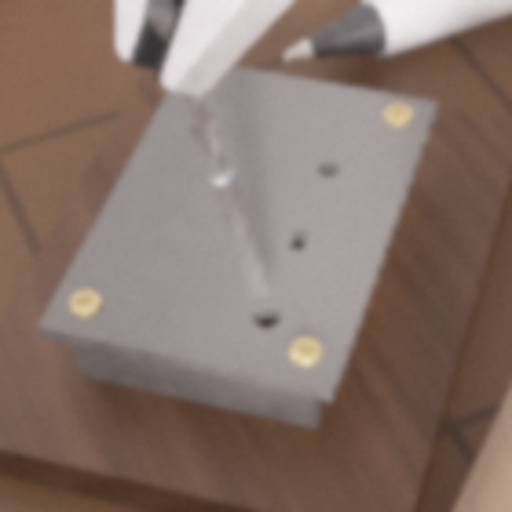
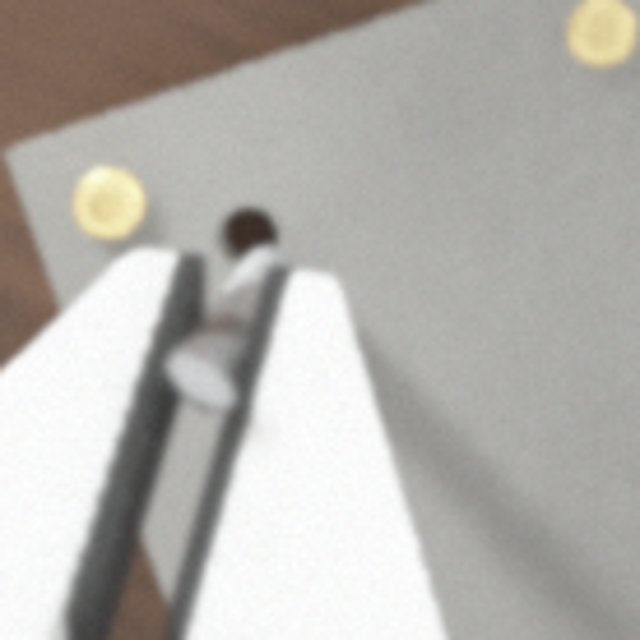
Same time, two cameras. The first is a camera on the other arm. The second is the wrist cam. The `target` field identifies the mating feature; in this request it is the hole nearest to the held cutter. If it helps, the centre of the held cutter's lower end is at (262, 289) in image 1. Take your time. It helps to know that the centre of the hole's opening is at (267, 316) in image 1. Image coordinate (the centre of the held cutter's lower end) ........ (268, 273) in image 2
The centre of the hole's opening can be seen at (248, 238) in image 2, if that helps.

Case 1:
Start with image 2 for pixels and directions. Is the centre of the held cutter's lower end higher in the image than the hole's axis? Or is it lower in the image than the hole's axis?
lower
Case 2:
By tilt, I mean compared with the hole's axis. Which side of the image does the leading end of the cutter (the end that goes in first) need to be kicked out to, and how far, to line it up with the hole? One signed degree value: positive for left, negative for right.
-6°
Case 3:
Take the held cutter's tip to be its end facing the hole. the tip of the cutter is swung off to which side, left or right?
left
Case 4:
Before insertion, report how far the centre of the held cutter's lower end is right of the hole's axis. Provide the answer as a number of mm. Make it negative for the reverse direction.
1.9
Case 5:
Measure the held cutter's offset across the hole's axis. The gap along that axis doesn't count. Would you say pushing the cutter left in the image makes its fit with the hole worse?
No
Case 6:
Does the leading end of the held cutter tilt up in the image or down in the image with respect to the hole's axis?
down
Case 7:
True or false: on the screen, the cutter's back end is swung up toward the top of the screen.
True
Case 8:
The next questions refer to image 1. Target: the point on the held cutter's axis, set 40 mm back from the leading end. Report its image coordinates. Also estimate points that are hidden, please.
(183, 73)
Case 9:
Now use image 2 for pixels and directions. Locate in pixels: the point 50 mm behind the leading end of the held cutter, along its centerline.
(206, 372)
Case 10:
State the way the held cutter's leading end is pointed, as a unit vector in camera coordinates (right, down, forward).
[-0.11, 0.10, 0.99]
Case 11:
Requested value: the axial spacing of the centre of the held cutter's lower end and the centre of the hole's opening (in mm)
3.3 mm
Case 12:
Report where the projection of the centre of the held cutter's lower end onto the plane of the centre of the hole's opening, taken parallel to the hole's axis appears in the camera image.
(276, 263)
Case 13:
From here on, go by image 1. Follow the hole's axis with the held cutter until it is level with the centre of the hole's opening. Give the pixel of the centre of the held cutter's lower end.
(263, 304)
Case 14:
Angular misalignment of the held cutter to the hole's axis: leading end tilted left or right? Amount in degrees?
right, 9 deg
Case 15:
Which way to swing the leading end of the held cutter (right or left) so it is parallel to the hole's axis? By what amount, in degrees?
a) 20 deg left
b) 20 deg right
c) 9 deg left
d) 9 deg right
c
